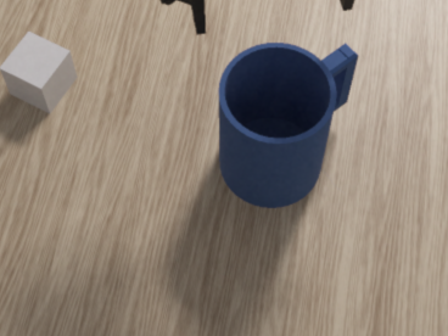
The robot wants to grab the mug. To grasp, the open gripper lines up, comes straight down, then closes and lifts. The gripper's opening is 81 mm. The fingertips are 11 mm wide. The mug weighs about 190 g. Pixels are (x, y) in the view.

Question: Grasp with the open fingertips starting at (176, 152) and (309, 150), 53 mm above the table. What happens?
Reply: A finger hits the mug on the way in.
